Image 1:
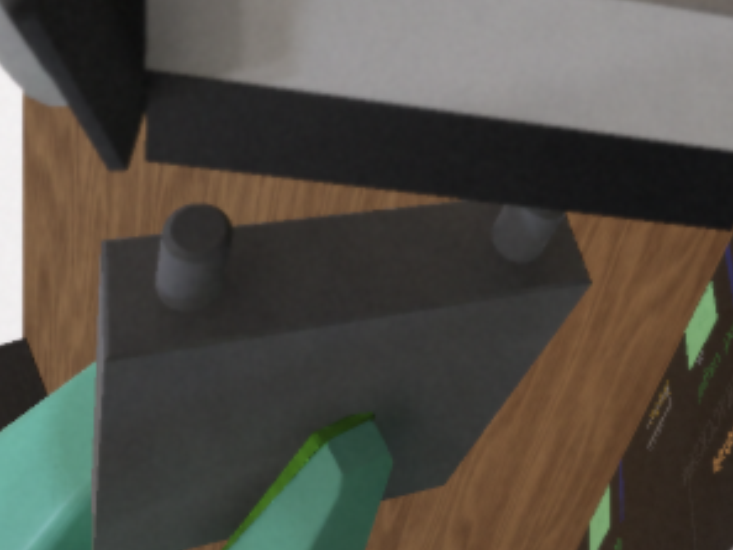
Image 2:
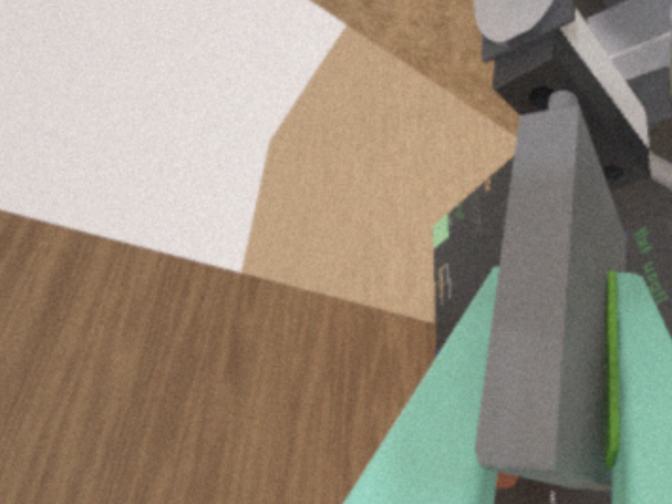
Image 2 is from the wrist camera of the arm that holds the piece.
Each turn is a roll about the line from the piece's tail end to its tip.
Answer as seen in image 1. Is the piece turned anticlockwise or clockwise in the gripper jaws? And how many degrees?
clockwise, 18.2°
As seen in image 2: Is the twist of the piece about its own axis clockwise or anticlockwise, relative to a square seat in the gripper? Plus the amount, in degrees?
anticlockwise, 18.2°
